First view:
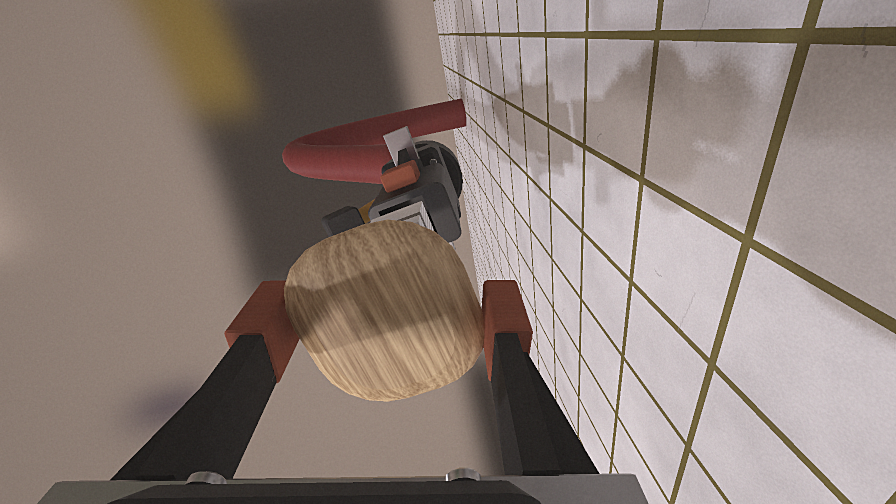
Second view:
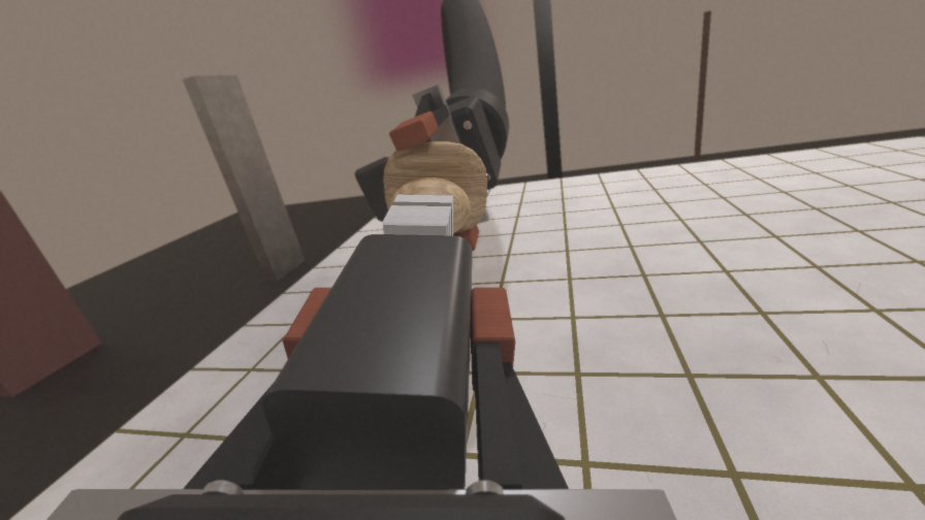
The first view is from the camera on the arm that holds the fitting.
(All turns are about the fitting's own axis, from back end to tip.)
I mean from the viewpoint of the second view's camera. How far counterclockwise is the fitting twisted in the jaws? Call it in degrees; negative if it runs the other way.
-21
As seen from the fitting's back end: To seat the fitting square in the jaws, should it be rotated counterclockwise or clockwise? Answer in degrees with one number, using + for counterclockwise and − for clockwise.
-21
